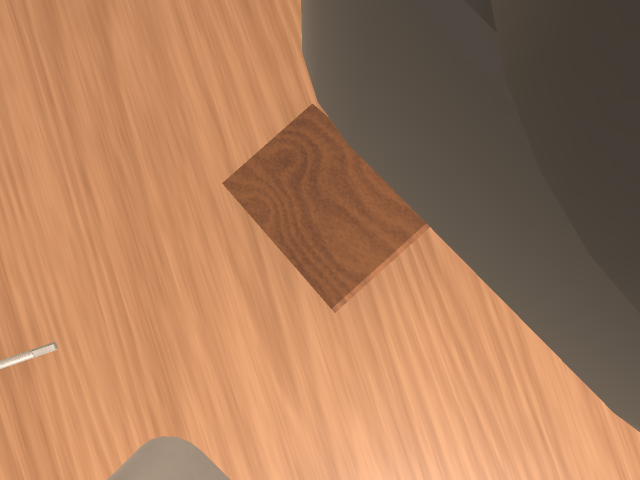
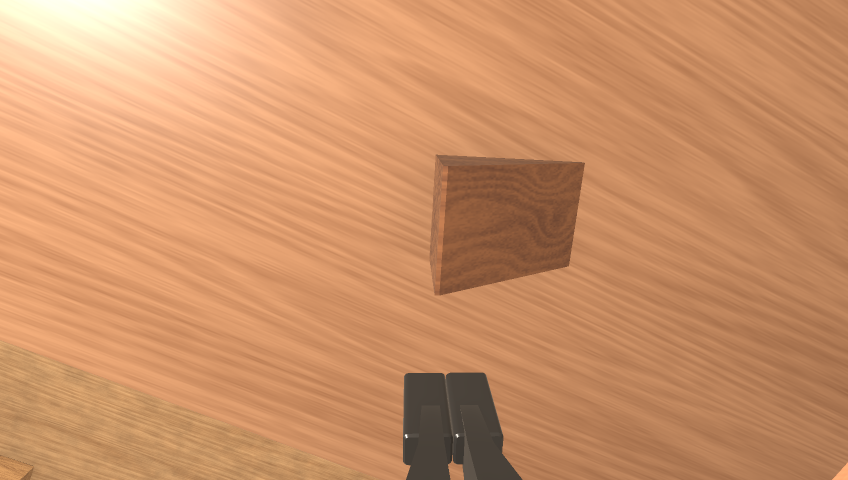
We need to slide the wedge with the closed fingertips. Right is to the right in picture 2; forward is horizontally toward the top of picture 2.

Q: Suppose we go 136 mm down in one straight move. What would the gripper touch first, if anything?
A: The wedge
